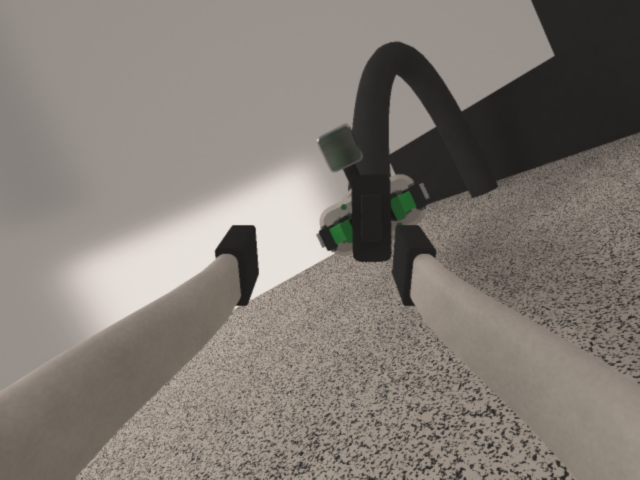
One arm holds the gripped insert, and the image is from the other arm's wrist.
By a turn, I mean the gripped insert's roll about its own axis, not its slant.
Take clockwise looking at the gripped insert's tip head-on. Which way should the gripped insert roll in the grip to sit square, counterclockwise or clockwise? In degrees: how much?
24° counterclockwise
